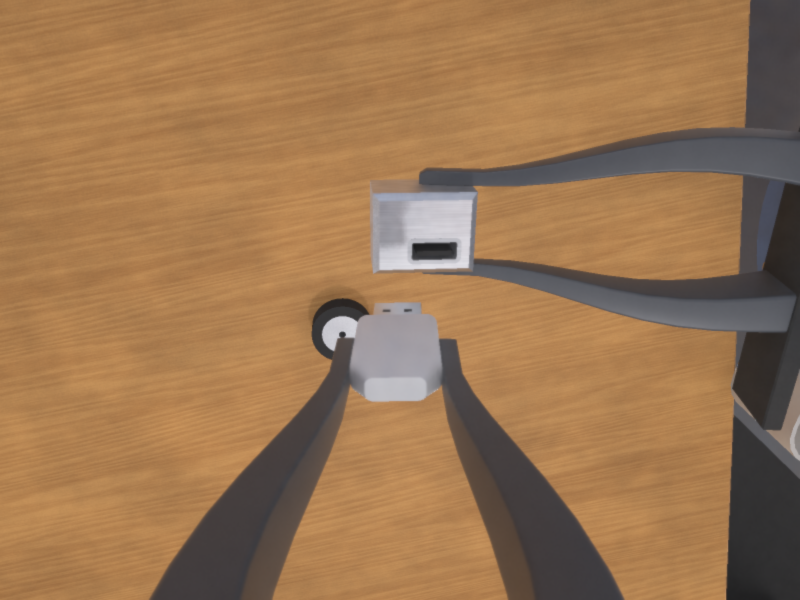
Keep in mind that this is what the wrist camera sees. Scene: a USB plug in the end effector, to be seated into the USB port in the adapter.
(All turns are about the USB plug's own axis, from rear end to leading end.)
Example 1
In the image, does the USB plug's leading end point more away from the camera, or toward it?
away
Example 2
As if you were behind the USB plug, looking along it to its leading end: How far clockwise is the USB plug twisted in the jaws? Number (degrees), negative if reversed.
-2
